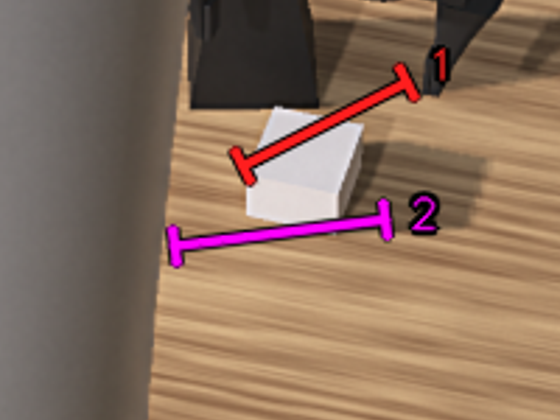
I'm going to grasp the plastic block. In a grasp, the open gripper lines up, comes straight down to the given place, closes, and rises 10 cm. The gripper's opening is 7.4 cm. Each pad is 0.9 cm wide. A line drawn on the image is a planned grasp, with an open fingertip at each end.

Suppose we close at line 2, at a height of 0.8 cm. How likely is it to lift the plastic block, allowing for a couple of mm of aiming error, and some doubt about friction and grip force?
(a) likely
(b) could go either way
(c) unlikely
c
